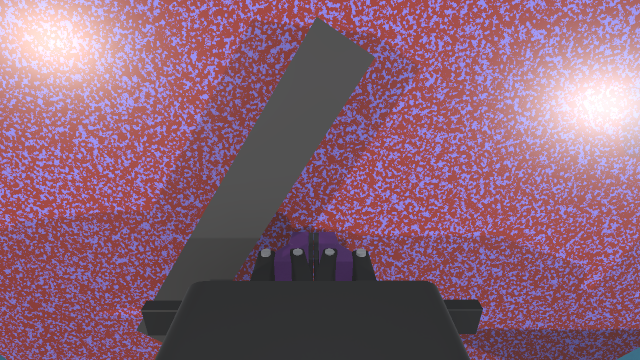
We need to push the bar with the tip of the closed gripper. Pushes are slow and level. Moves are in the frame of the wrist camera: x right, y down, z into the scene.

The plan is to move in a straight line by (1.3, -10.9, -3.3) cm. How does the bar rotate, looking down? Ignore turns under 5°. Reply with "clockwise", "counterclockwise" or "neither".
counterclockwise
